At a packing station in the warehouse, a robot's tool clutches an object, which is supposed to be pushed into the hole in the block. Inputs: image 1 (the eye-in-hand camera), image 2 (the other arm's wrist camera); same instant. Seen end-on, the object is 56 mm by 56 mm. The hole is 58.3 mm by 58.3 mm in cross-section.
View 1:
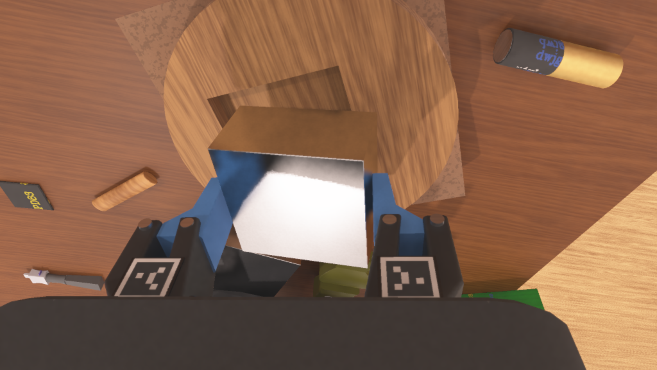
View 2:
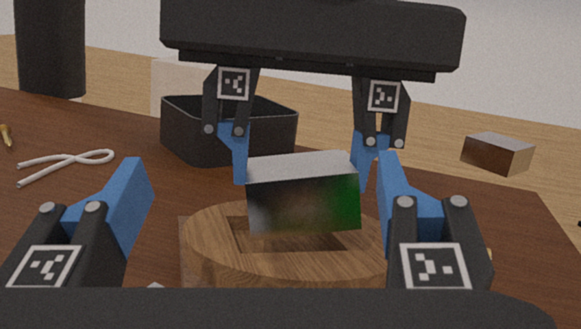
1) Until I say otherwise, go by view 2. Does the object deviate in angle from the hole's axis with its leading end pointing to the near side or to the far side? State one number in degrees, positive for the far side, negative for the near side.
3
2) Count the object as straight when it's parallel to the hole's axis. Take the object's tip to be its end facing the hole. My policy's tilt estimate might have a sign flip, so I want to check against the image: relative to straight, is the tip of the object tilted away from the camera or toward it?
The tip is tilted away from the camera.
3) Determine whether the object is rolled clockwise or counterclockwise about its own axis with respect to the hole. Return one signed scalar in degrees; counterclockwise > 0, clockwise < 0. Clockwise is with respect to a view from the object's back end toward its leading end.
-12
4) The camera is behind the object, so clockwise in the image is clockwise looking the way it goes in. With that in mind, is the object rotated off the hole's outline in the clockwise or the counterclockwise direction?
It's rotated off in the clockwise direction.
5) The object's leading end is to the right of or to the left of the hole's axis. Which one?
Right
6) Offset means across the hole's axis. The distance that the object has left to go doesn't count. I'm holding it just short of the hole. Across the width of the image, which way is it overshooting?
To the right.
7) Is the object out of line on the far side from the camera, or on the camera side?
On the camera side, 4.0 mm.
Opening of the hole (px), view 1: (293, 140)
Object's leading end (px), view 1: (313, 164)
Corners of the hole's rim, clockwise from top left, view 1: (206, 98), (338, 65), (370, 177), (259, 198)
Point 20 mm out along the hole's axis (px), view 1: (287, 167)
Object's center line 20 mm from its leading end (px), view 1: (300, 195)
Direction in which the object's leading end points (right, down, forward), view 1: [0.23, -0.65, 0.72]
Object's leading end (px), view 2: (301, 216)
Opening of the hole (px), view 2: (282, 231)
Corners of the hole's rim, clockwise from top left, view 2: (225, 215), (314, 215), (348, 250), (240, 253)
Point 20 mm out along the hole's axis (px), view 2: (285, 198)
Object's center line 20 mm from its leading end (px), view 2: (299, 182)
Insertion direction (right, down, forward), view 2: [-0.09, 0.98, 0.20]
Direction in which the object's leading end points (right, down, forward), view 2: [0.09, 0.97, 0.24]
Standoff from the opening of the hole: 11.8 mm
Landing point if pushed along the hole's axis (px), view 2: (300, 236)
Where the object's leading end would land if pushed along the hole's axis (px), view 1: (316, 149)
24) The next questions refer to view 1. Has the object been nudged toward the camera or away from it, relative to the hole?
Away from it
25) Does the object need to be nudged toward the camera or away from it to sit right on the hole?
Toward it
